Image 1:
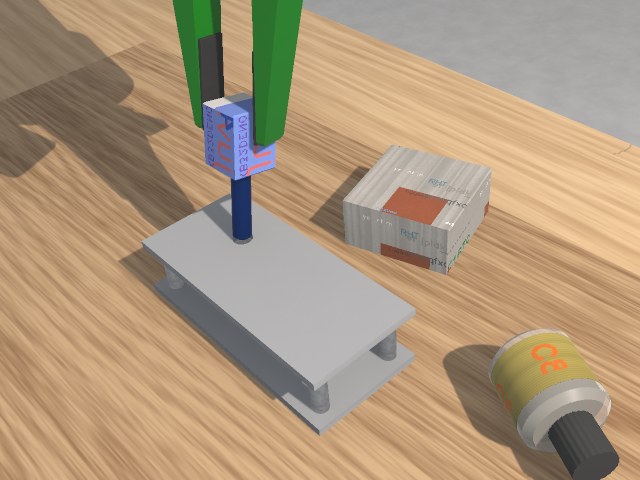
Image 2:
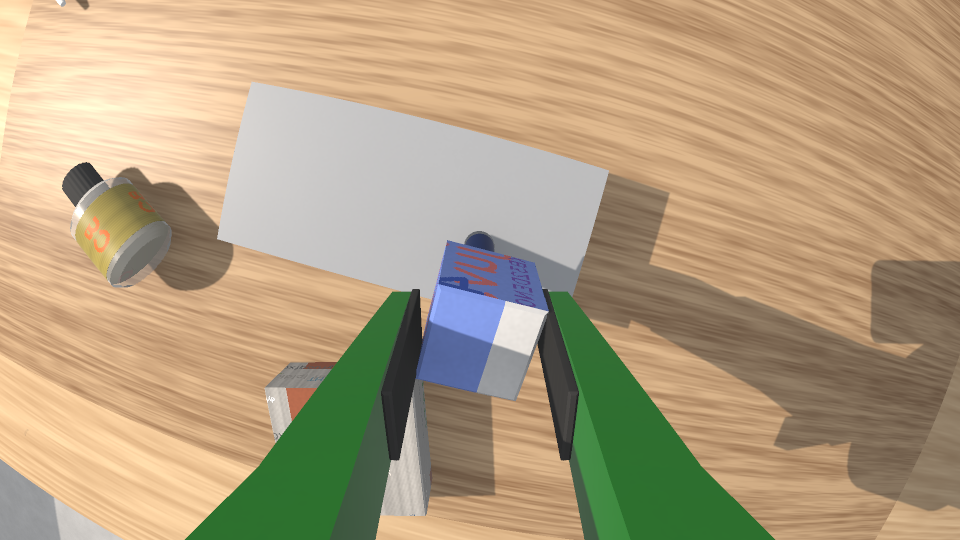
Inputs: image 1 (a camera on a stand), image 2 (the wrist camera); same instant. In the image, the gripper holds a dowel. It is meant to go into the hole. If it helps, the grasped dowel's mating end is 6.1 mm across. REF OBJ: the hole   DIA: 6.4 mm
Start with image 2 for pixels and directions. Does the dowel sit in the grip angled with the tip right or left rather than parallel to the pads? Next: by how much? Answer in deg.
0°

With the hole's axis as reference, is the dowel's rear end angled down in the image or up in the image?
down

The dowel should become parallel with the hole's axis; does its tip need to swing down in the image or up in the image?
down

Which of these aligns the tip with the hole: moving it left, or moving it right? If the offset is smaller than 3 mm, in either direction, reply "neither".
neither
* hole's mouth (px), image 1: (242, 237)
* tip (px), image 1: (242, 236)
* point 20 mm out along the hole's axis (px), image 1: (233, 185)
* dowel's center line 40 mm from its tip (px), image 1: (239, 113)
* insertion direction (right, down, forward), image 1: [0.08, 0.78, 0.63]
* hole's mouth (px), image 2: (479, 246)
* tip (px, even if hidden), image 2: (479, 246)
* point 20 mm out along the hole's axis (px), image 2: (479, 260)
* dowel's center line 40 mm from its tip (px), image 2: (479, 337)
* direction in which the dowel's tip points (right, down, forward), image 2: [0.00, -0.36, 0.93]
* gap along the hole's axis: 1 mm
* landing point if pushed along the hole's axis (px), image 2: (479, 246)
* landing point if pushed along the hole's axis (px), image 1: (242, 237)
